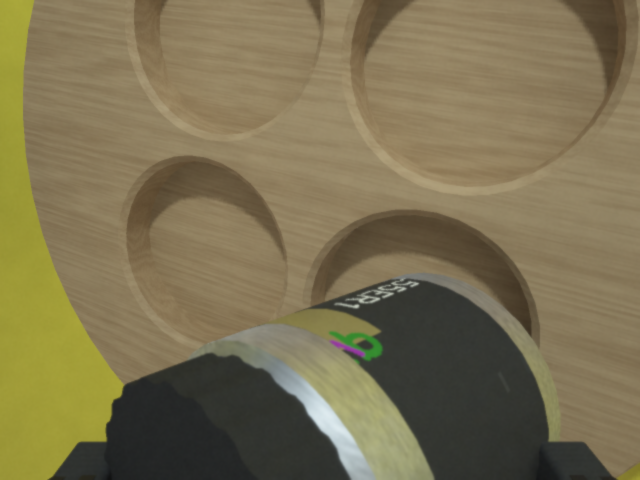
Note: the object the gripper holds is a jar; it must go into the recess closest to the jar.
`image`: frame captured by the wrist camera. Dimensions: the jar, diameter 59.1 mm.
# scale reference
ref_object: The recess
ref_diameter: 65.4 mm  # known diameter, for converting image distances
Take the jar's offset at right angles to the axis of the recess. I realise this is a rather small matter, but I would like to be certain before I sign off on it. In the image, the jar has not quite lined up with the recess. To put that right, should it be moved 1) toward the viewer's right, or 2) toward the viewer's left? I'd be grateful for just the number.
2
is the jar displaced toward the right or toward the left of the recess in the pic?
toward the right
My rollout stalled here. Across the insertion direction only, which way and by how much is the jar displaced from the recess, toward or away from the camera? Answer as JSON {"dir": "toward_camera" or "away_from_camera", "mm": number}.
{"dir": "away_from_camera", "mm": 2.6}
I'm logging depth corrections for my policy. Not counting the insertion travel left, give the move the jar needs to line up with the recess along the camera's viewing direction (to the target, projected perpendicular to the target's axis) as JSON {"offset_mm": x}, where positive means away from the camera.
{"offset_mm": -2.6}
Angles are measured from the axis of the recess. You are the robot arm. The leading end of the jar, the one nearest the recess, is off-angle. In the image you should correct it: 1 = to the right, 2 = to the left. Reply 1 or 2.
2
